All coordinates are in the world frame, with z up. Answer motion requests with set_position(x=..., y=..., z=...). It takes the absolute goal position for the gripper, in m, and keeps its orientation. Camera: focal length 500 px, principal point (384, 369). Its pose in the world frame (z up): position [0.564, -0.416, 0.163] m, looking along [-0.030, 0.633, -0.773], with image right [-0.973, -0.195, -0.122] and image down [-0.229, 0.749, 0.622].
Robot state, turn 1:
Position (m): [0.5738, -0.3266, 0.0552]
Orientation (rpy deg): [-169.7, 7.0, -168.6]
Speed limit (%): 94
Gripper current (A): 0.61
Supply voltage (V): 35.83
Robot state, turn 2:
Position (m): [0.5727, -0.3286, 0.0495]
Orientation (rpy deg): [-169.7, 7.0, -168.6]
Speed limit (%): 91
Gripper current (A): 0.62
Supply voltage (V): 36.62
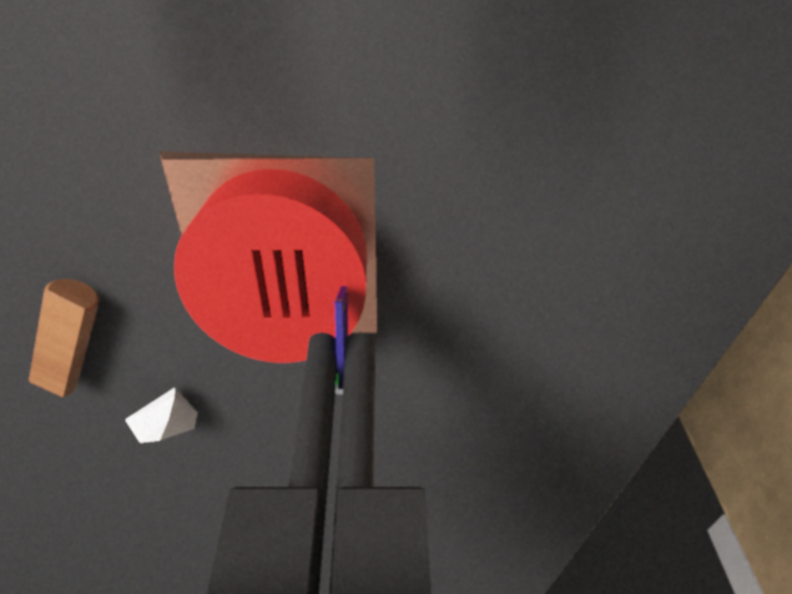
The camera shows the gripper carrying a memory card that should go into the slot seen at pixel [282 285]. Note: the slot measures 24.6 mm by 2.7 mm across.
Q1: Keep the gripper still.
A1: set_position(x=0.5727, y=-0.3286, z=0.0495)
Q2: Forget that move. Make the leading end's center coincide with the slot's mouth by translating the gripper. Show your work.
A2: Now at [0.5727, -0.3286, 0.0495]
Move by [0.0220, -0.0069, -0.0019]
x: 0.5727 + 0.0220 = 0.5947
y: -0.3286 - 0.0069 = -0.3355
z: 0.0495 - 0.0019 = 0.0476
Final answer: set_position(x=0.5947, y=-0.3355, z=0.0476)
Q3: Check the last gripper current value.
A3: 0.62 A
